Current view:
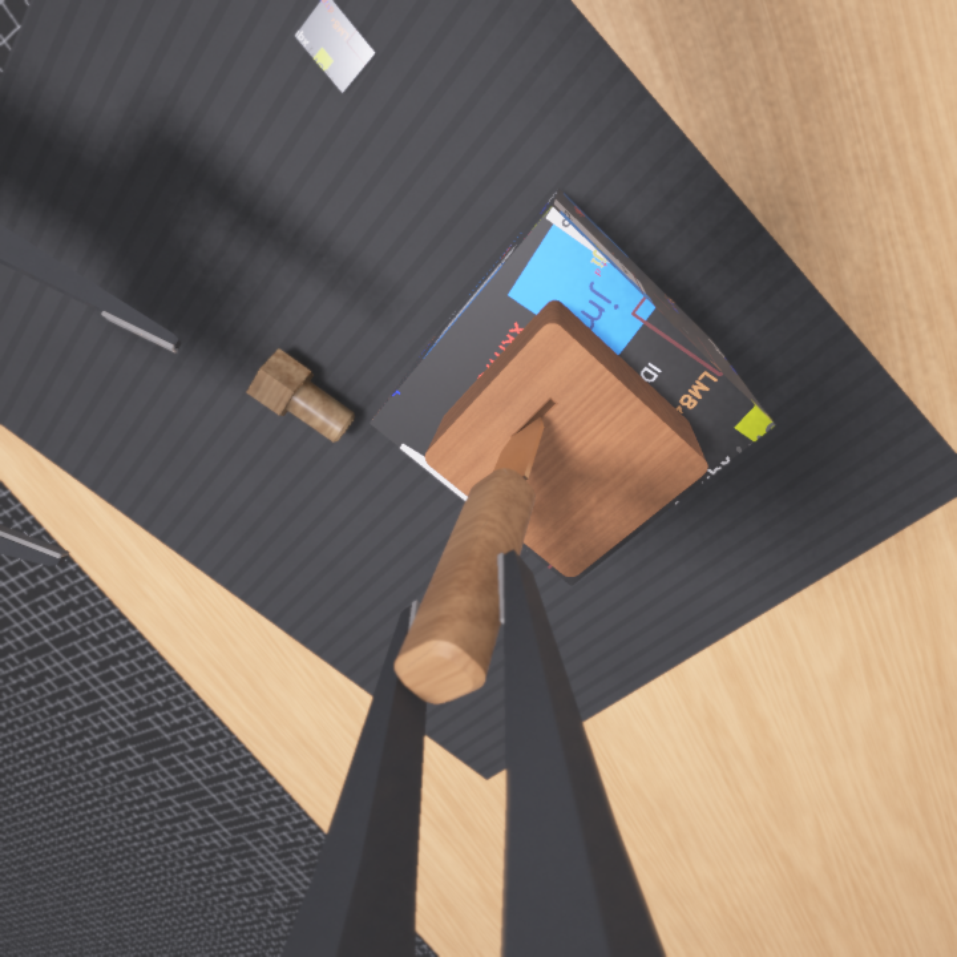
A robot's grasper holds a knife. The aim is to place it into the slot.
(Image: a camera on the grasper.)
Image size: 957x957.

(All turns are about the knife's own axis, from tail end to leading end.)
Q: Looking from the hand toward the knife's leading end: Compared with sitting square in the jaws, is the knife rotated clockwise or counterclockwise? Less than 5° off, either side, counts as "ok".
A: counterclockwise
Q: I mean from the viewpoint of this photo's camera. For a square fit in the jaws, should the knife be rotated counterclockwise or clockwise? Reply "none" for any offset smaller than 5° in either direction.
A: clockwise
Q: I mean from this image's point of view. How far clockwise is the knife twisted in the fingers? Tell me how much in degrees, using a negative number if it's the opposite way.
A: -8
